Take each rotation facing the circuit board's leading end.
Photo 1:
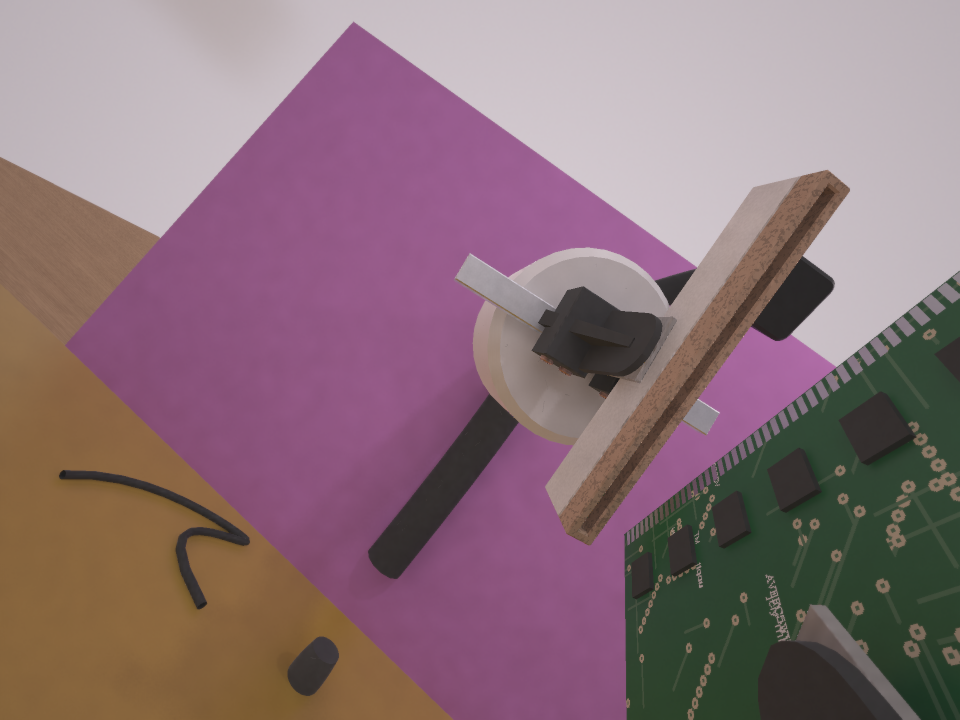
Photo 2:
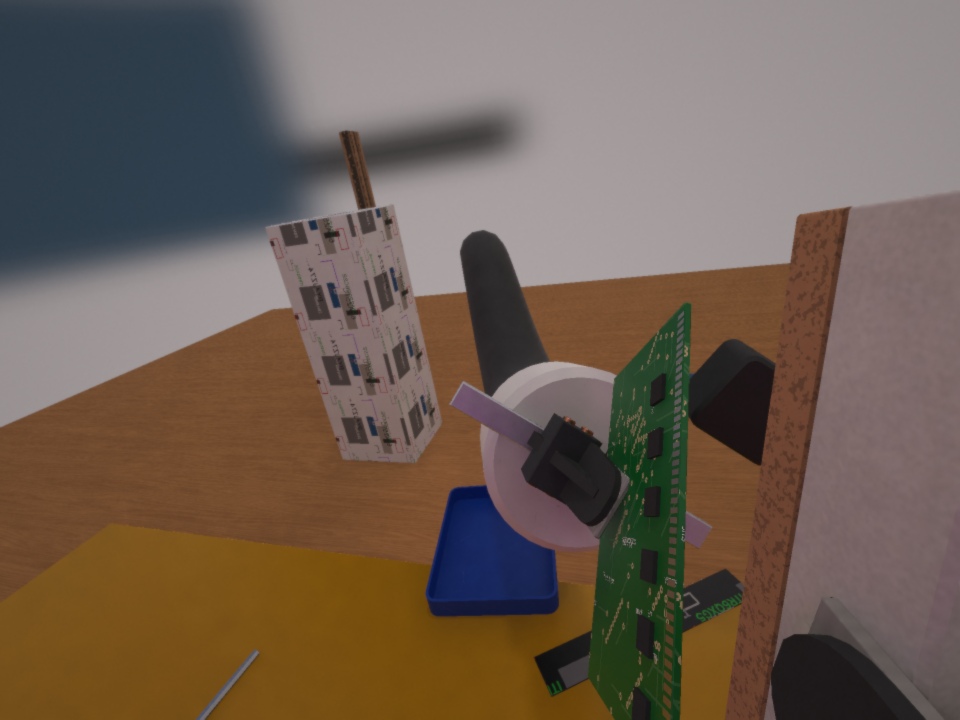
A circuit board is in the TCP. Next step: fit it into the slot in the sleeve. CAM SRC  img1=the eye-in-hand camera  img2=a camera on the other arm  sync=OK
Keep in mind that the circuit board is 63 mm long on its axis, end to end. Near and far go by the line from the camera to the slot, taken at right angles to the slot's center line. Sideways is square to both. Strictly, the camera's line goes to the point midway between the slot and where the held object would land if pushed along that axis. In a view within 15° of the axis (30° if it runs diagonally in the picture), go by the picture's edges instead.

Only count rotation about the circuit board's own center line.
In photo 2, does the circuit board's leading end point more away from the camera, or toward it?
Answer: toward

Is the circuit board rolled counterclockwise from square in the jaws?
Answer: yes
